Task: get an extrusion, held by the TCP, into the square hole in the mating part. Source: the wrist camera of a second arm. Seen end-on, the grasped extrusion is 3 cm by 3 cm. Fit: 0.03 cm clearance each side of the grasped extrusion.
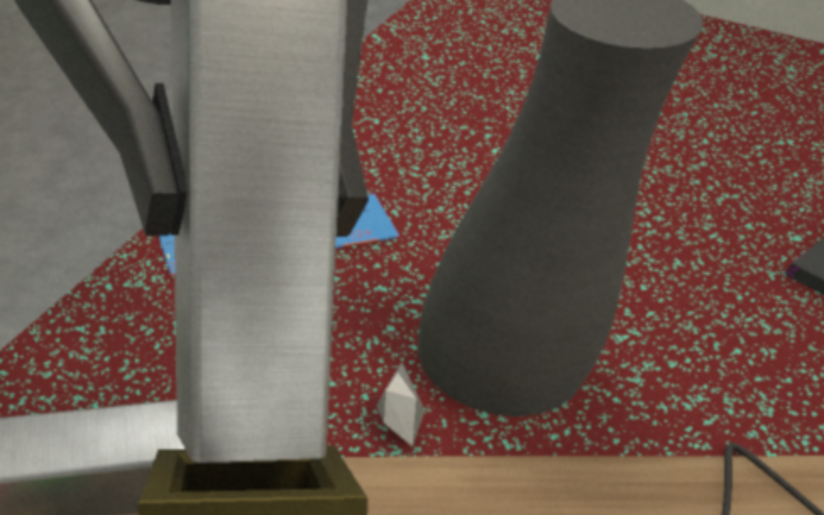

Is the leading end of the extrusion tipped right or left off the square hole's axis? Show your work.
Leading end at [247, 444]
50 mm back along its center line: [250, 215]
If it were straight, that would be at [244, 215]
The difference has a component of 6.9 px right
At about 4.67 px/mm, that's 6.9 / 4.67 = 1.5 mm
Its rear end leans asin(1.5 / 50) = 2° that way, so its leading end points left
Answer: left
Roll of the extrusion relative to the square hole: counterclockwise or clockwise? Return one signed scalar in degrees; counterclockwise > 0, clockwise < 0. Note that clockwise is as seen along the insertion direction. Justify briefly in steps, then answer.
Across its leading end, its midline runs from [183, 446] to [309, 442]
Matched to the square hole, that would run from [183, 444] to [311, 445]
So it's rolled about 10° counterclockwise
Answer: +10
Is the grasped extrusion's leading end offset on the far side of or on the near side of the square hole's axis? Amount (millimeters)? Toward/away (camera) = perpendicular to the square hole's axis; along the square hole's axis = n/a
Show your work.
Leading end at [247, 444], square hole at [249, 469]
Gap along the axis ≈ 4.5 mm
Pushed straight in, it lands at [247, 463]
Its miss has a component of 6.3 px to the far side
Scale that way ≈ 1.08 px/mm
Offset = 6.3 / 1.08 = 5.8 mm
Answer: far side, 5.8 mm
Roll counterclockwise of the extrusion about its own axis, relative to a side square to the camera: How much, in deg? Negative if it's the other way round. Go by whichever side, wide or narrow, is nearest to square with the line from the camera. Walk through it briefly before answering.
Across its leading end, its midline runs from [183, 446] to [309, 442]
Square to the camera, that would run from [183, 443] to [311, 445]
So it's rolled about 12° counterclockwise
Answer: +12
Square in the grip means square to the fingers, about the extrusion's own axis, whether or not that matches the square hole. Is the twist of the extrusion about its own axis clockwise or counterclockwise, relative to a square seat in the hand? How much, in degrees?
clockwise, 7°
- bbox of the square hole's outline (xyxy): [178, 452, 325, 489]
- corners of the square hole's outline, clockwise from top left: [185, 455], [308, 452], [325, 486], [178, 489]
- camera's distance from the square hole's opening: 17.0 cm
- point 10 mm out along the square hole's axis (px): [249, 426]
